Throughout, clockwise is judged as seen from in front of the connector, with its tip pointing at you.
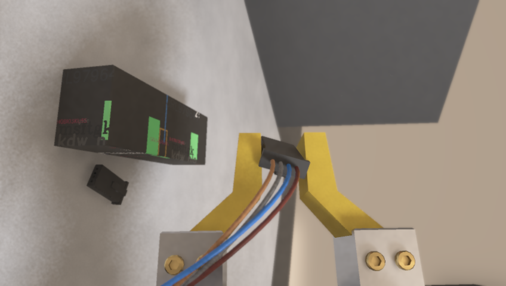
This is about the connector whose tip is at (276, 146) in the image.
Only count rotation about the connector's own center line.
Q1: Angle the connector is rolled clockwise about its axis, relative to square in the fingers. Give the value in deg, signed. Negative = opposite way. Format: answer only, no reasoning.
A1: -17
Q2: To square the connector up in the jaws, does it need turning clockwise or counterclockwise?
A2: clockwise
